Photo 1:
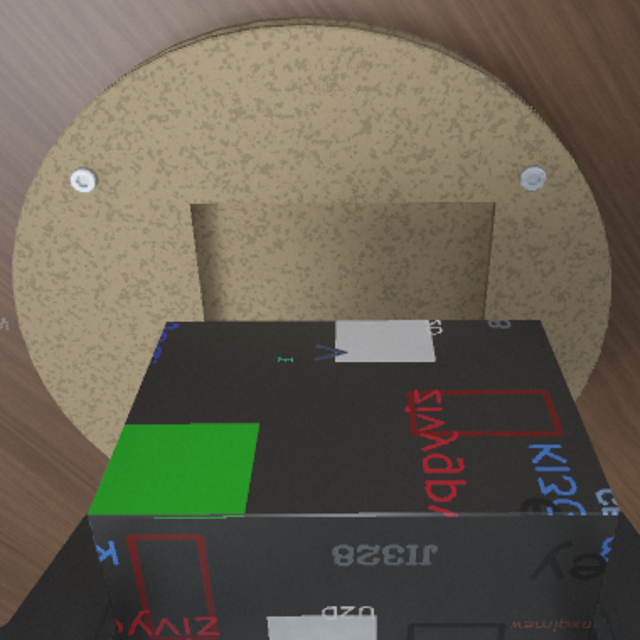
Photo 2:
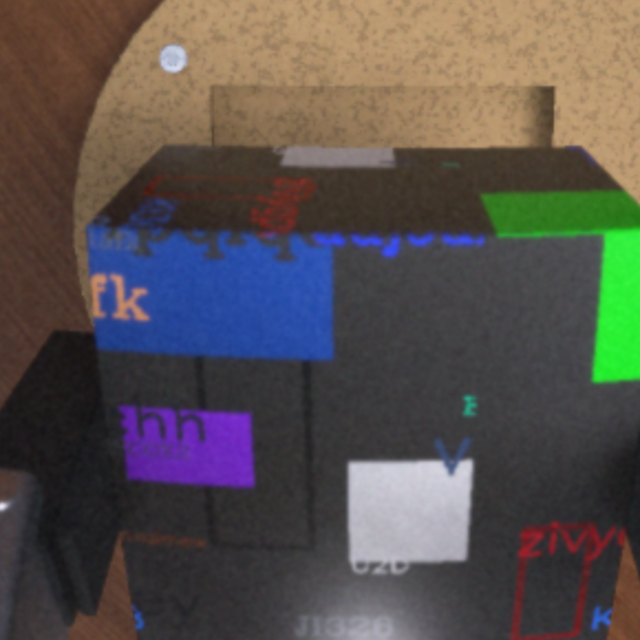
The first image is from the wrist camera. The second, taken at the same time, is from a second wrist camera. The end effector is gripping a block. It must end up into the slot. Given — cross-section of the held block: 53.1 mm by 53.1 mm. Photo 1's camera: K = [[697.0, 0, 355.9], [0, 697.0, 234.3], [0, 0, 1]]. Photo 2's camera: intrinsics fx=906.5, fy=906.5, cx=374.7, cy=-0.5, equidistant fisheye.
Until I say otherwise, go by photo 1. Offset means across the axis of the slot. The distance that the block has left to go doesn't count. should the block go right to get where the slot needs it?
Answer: no

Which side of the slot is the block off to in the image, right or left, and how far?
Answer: Right, 1.9 mm

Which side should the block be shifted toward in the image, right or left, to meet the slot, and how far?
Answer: Left, 1.9 mm
